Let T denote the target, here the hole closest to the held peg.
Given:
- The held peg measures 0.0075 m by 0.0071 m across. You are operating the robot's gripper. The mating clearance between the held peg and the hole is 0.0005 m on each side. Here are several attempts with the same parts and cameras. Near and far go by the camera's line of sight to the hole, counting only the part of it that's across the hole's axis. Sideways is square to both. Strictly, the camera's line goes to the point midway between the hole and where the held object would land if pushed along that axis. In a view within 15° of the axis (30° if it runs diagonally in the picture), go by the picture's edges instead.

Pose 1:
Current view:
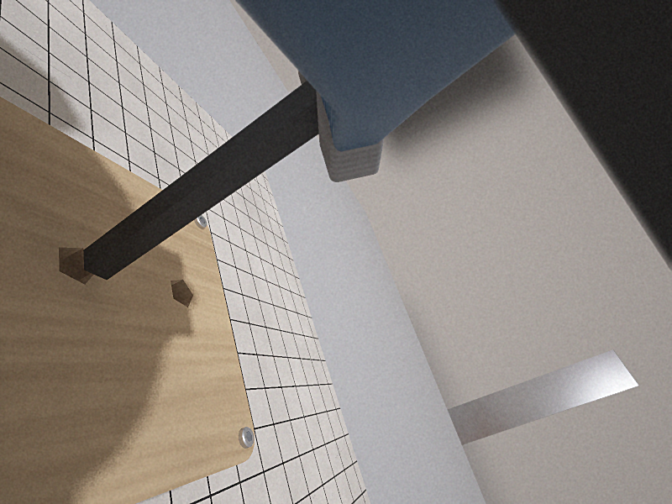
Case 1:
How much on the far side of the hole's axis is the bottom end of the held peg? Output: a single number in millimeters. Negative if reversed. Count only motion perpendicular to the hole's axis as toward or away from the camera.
1.1
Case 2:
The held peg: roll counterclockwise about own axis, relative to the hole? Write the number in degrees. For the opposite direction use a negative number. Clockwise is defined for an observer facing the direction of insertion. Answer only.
0
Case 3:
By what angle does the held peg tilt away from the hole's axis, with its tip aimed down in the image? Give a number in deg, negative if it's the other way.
5
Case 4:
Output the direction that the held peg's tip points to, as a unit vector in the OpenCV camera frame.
[-0.83, 0.45, 0.33]
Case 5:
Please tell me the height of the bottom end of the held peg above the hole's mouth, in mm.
3.1 mm

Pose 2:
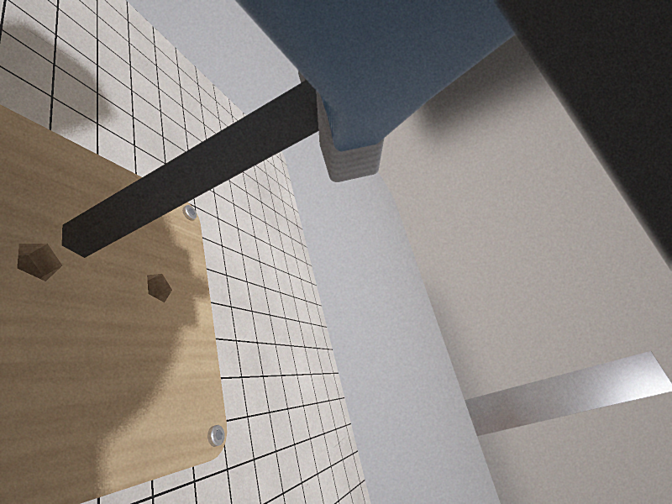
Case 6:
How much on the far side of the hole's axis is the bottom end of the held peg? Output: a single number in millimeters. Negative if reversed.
1.7
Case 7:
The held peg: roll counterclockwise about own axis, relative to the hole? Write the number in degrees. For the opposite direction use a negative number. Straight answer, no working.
0
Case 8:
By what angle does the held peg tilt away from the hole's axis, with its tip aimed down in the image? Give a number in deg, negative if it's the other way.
0
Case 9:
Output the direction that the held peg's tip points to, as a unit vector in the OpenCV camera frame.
[-0.88, 0.37, 0.29]
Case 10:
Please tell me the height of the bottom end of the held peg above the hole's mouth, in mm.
9.5 mm

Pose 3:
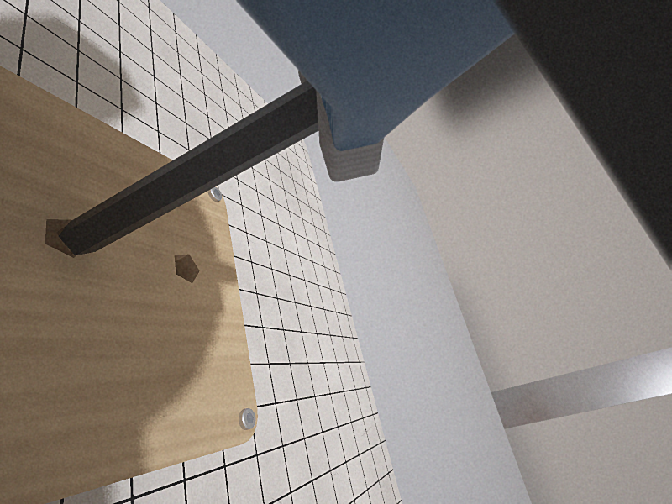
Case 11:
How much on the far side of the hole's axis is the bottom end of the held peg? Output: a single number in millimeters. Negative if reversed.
0.5
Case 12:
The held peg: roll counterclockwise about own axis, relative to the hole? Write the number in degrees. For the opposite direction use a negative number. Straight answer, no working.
-27
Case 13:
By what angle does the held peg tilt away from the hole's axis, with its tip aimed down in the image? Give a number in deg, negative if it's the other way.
-2
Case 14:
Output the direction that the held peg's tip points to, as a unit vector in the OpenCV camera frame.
[-0.88, 0.37, 0.29]
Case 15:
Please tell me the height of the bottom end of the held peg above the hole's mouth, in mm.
0.9 mm

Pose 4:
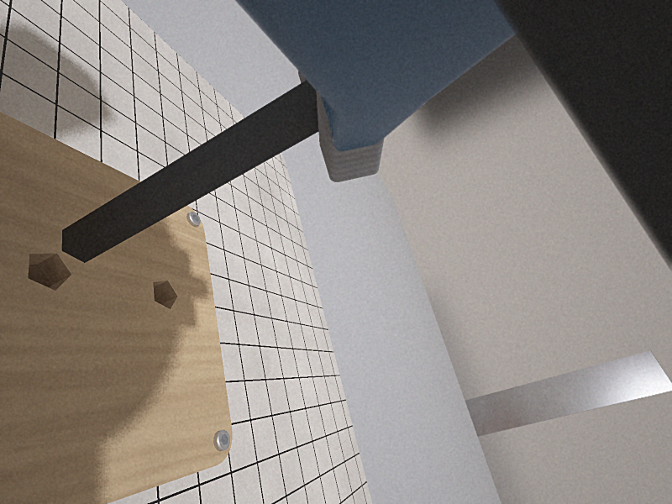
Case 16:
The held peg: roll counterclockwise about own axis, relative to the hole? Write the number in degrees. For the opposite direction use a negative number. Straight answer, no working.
0
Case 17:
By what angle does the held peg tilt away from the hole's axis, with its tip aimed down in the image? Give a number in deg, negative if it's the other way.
1
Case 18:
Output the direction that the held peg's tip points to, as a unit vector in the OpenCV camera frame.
[-0.87, 0.39, 0.28]
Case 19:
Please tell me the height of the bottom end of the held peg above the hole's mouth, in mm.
9.8 mm

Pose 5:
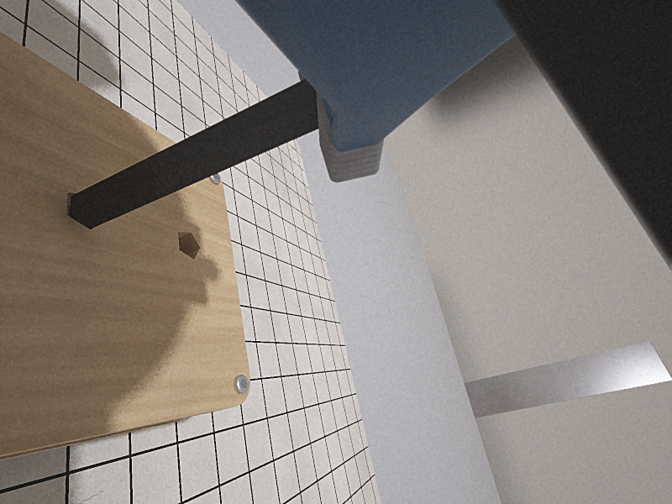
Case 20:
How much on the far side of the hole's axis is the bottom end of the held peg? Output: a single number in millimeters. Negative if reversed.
-2.3
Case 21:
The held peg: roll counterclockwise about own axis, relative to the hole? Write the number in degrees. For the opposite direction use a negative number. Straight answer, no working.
-2
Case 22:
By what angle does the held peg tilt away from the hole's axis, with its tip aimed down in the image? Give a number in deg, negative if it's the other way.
-2
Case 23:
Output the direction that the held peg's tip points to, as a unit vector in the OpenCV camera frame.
[-0.90, 0.27, 0.35]
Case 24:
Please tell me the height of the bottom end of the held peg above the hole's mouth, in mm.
1.9 mm

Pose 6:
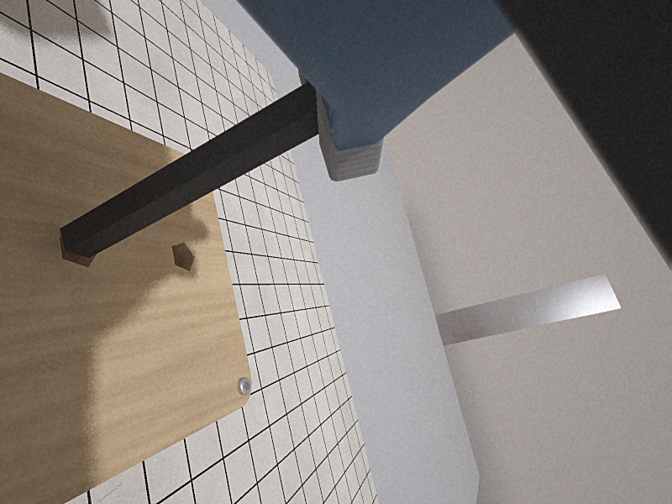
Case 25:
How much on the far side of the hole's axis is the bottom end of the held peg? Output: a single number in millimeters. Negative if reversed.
-2.1
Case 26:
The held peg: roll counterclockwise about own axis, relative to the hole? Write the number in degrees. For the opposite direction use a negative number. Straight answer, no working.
3
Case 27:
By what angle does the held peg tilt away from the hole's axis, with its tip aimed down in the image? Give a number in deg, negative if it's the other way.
4
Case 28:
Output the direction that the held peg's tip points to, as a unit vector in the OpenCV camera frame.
[-0.88, 0.37, 0.29]
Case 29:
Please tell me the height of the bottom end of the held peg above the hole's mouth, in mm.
3.1 mm

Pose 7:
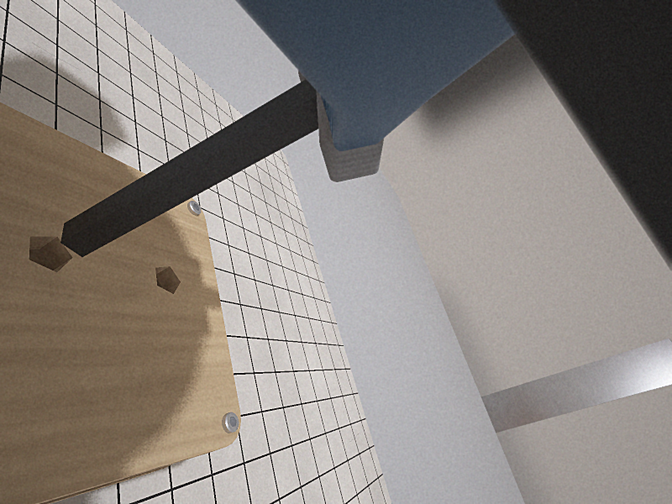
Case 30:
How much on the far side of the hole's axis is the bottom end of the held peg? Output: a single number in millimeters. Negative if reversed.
-1.0
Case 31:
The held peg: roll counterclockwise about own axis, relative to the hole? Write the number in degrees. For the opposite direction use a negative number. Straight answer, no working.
-7
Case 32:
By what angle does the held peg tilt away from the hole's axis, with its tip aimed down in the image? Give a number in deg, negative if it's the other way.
-3
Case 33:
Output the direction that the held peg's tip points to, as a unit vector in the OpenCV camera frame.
[-0.88, 0.37, 0.29]
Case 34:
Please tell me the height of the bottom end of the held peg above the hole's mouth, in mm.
8.9 mm

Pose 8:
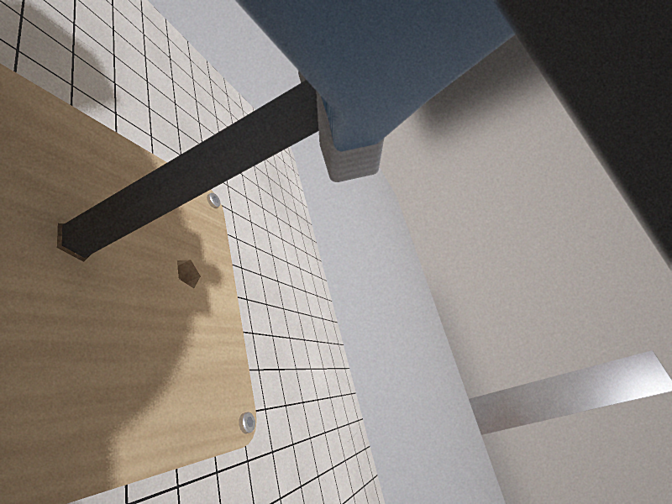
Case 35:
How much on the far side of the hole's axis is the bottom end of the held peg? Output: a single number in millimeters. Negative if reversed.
0.0
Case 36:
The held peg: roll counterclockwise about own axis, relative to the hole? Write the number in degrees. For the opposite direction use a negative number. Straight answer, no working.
0
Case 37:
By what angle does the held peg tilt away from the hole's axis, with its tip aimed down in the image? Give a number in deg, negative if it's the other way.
0
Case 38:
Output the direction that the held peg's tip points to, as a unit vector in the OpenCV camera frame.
[-0.88, 0.37, 0.29]
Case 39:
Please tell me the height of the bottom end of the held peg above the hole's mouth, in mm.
0.2 mm
